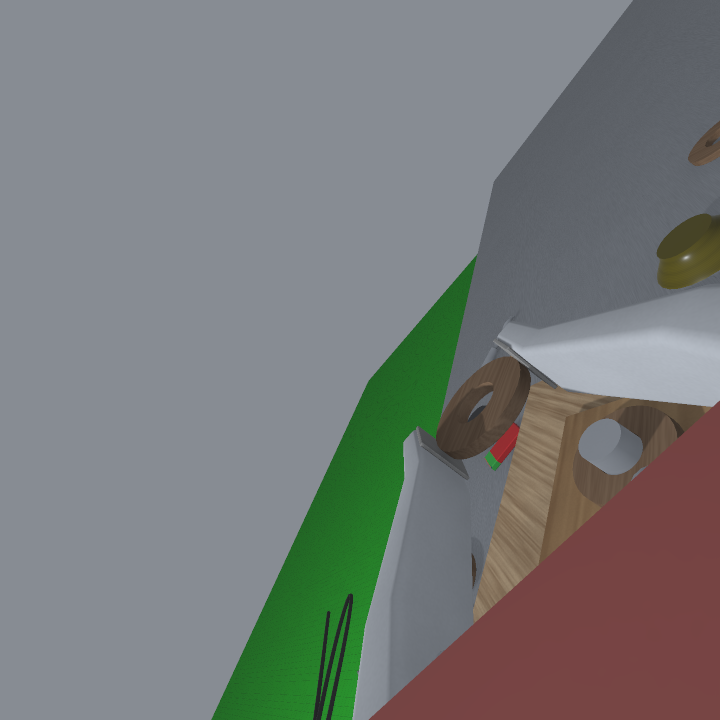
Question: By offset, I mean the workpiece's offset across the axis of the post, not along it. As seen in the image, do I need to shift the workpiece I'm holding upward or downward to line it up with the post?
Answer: upward

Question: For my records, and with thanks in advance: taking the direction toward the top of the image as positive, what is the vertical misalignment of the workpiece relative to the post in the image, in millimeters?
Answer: -14.7 mm

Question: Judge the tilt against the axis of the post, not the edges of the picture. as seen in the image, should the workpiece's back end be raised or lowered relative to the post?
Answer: it should be lowered.

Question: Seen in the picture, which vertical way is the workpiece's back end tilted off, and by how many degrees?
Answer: Up, 4°
